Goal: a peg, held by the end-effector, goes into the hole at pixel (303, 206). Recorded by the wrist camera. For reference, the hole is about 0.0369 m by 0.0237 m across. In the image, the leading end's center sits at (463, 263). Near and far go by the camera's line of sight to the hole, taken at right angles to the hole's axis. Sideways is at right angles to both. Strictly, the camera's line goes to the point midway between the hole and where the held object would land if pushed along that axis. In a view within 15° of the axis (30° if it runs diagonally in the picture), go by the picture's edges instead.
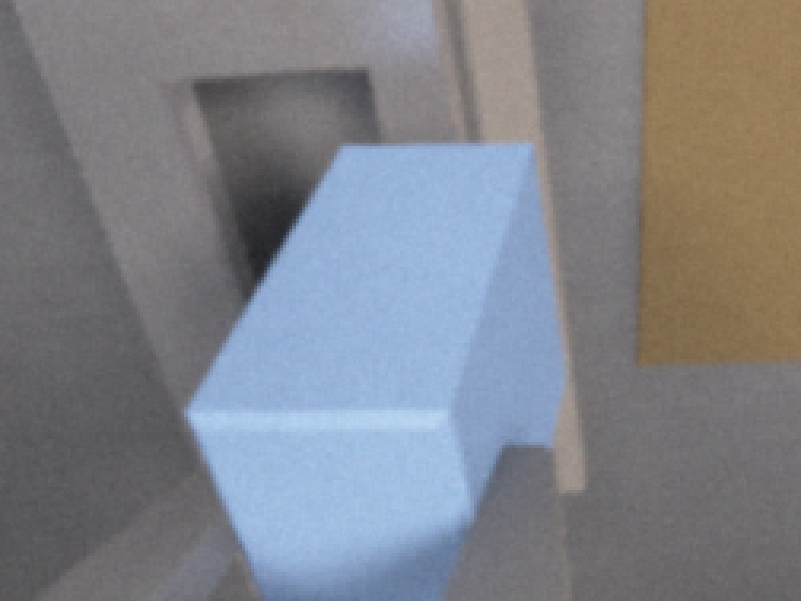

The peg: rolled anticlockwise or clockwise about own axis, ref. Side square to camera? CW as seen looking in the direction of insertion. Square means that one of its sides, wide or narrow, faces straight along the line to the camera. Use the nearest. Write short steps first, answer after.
Across its leading end, its midline runs from (384, 264) to (543, 262)
Square to the camera, that would run from (385, 237) to (539, 288)
So it's rolled about 24° anticlockwise
=> Anticlockwise
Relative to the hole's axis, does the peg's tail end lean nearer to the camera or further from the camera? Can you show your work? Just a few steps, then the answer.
If it were straight, the peg would be seen about 35° from end-on
It's seen about 38° from end-on
Its tail end leans 38 - 35 = 3° further from the camera, so its leading end points nearer to the camera
=> Further
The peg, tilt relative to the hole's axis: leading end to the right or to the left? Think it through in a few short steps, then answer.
Leading end at (463, 263)
30 mm back along its center line: (404, 430)
If it were straight, that would be at (442, 428)
The difference has a component of 35.2 px to the left
At about 9.83 px/mm, that's 35.2 / 9.83 = 3.6 mm
Its tail end leans asin(3.6 / 30) = 7° that way, so its leading end points to the right
=> Right
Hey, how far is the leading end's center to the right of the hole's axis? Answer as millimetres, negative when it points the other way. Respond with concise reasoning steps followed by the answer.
Leading end at (463, 263), hole at (303, 206)
Gap along the axis ≈ 13.2 mm
Pushed straight in, it lands at (471, 207)
Its miss has a component of 162.9 px to the right
Scale that way ≈ 7.78 px/mm
Offset = 162.9 / 7.78 = 20.9 mm
=> 20.9
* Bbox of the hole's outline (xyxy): [169, 74, 418, 323]
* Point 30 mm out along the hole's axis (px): (251, 350)
